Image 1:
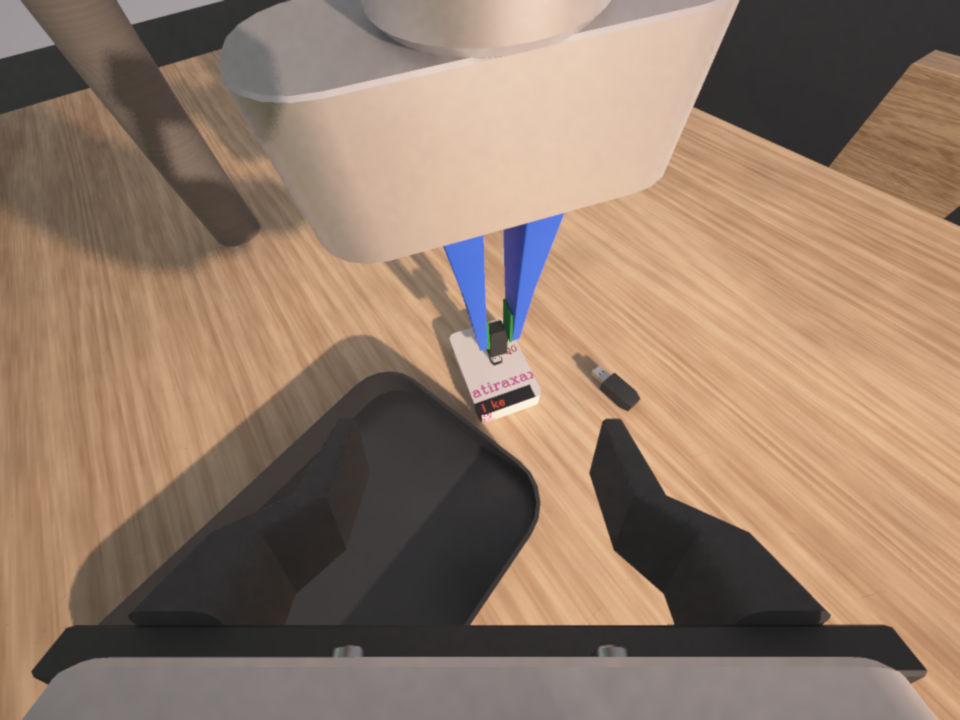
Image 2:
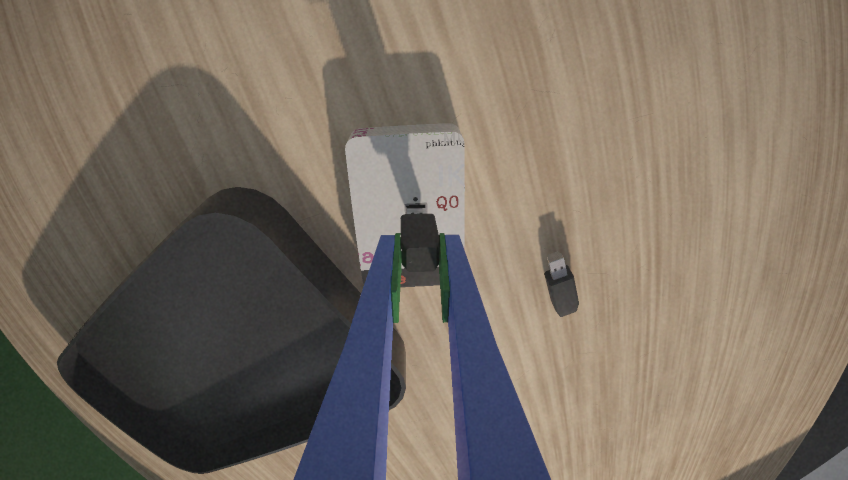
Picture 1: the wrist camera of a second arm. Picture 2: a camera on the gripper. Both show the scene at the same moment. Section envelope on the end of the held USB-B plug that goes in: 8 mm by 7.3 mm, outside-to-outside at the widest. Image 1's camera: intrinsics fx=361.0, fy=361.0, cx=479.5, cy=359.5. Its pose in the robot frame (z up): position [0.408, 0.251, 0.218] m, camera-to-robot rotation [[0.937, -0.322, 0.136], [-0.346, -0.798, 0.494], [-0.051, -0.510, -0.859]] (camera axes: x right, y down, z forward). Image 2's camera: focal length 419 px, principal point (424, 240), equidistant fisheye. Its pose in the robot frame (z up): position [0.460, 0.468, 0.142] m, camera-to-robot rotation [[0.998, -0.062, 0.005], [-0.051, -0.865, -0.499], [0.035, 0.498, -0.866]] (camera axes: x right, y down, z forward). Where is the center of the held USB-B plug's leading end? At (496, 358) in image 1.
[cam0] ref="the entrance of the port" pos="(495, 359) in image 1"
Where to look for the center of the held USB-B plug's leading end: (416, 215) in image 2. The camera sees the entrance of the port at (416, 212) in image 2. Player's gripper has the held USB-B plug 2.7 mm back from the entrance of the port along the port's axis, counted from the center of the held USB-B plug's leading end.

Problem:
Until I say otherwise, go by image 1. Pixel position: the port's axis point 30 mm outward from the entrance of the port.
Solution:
(495, 338)

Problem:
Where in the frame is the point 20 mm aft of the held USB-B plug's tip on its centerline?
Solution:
(496, 342)

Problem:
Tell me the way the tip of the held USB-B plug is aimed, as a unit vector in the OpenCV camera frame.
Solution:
[0.03, 0.55, 0.83]

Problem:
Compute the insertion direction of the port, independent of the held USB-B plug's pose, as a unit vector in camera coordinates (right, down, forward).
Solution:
[0.05, 0.51, 0.86]

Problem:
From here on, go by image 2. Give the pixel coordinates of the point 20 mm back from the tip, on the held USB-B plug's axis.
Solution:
(418, 236)

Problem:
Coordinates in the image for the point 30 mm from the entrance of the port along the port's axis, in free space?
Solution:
(417, 247)

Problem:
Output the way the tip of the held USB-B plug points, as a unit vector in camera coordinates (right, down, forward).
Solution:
[-0.06, -0.46, 0.89]

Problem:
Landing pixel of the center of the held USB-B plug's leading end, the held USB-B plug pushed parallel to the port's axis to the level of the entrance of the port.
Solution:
(416, 213)

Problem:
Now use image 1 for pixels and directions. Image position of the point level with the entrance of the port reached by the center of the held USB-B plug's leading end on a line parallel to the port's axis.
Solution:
(496, 359)

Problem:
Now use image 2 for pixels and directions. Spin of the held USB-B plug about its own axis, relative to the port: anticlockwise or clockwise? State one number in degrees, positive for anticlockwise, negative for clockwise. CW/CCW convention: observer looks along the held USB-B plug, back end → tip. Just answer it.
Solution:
-2

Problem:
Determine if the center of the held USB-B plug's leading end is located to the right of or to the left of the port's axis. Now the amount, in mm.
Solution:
0 mm

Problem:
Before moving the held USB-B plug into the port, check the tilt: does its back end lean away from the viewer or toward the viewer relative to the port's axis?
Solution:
Toward

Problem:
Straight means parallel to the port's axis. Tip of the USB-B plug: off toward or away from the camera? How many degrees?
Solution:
Away, 2°
